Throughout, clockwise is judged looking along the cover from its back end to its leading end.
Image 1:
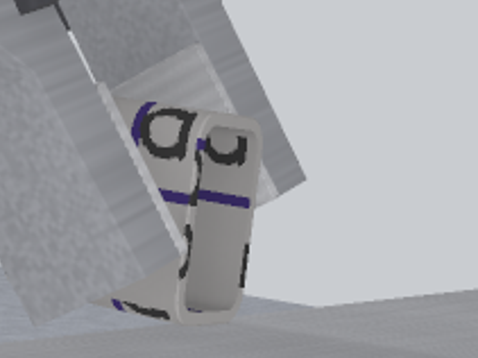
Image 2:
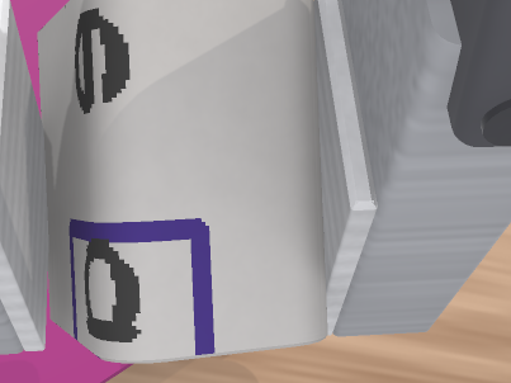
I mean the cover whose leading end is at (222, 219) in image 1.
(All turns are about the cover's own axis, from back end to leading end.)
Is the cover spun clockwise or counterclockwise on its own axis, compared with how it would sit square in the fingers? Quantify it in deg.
counterclockwise, 17°
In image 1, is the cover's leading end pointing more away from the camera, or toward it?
toward
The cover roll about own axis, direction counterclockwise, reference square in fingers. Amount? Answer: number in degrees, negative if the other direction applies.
17
